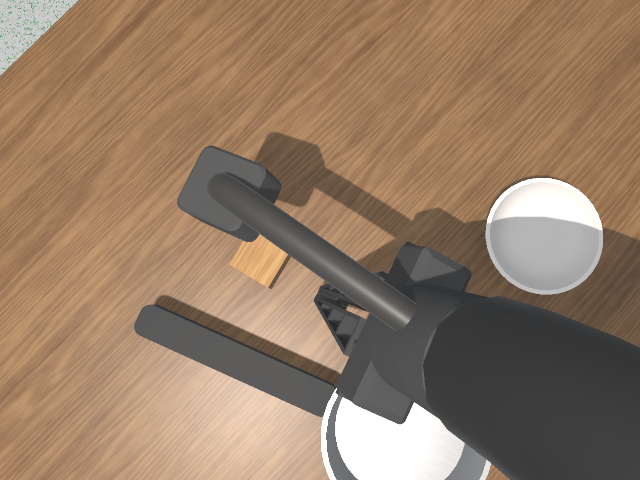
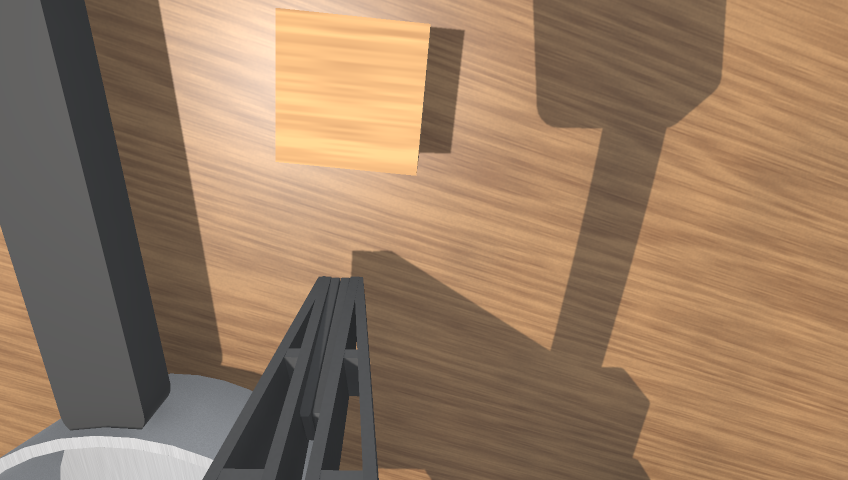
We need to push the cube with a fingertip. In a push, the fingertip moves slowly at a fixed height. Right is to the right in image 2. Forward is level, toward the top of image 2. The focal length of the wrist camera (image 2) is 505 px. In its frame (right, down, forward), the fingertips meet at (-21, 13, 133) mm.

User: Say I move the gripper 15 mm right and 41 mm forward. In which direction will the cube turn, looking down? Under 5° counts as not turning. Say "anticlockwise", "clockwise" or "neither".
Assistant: anticlockwise

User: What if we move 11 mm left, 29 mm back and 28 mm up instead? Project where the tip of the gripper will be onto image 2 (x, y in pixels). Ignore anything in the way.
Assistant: (283, 455)

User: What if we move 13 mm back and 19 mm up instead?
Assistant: (332, 374)
